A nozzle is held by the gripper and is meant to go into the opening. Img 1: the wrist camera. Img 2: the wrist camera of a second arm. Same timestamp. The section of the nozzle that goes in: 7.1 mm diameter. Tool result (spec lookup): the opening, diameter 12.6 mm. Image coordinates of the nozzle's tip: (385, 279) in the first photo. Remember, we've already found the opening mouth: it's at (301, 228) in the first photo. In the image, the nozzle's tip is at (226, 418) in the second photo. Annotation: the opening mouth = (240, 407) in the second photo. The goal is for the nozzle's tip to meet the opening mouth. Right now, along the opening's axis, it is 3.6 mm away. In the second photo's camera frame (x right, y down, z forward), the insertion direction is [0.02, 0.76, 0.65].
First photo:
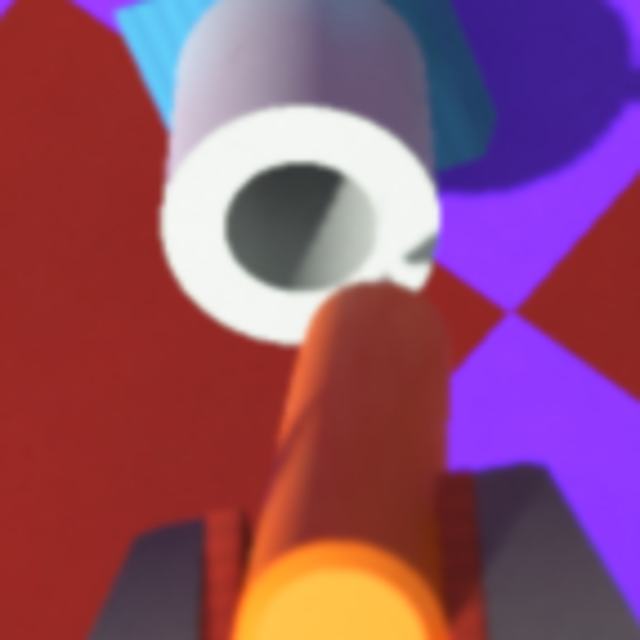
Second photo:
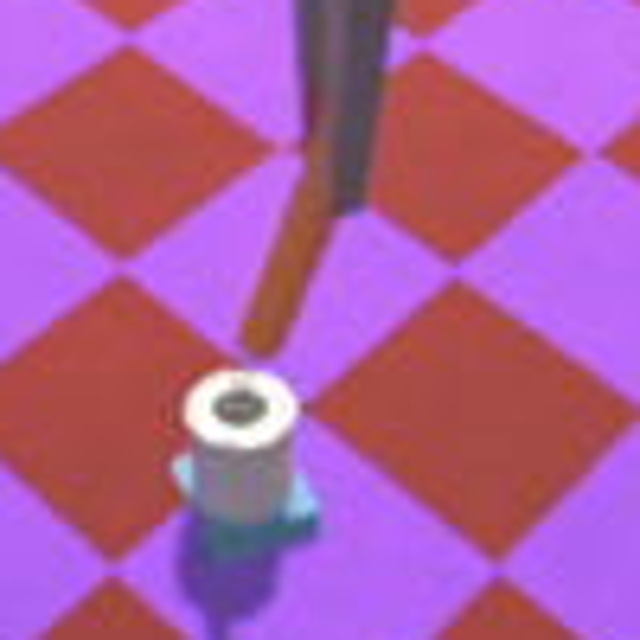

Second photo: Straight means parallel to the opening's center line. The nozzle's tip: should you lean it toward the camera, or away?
away
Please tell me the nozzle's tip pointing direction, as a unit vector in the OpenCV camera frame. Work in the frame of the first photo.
[0.09, -0.09, 0.99]
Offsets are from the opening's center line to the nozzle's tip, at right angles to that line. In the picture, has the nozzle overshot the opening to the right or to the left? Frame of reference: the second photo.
It has overshot to the left.
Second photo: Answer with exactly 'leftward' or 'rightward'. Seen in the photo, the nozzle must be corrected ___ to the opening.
rightward
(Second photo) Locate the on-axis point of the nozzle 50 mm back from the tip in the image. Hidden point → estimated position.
(307, 224)
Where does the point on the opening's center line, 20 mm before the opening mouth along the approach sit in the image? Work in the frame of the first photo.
(300, 376)
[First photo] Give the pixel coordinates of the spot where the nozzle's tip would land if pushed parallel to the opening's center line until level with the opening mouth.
(384, 254)
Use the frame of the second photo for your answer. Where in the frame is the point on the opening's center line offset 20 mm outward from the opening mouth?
(237, 336)
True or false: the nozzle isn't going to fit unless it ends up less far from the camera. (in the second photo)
False
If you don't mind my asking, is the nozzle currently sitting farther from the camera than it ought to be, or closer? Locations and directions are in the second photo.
closer
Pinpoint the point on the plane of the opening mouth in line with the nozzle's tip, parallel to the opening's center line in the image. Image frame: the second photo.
(227, 430)
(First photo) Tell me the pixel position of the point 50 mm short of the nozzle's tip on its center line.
(360, 490)
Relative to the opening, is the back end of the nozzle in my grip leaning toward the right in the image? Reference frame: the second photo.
Yes
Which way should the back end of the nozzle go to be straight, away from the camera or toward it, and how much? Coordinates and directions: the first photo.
Away from the camera, 19.3 degrees.
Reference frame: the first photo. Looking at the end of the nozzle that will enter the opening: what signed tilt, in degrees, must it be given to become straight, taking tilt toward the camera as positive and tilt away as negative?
19.3°
